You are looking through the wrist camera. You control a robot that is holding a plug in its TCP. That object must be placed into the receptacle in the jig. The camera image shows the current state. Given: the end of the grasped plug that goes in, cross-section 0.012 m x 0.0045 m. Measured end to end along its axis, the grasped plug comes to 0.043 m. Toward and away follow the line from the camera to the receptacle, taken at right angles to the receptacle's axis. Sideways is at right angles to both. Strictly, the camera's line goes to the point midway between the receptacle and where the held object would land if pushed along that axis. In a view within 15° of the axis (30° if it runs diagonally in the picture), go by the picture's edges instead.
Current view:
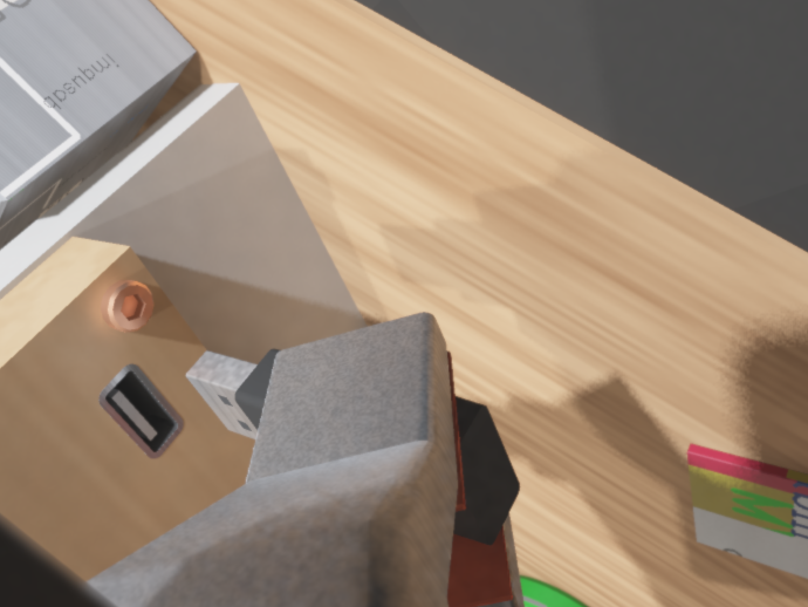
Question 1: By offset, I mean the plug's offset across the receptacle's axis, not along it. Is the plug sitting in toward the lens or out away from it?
out
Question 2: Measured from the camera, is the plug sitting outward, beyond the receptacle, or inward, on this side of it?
Outward
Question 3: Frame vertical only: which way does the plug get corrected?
Toward the bottom
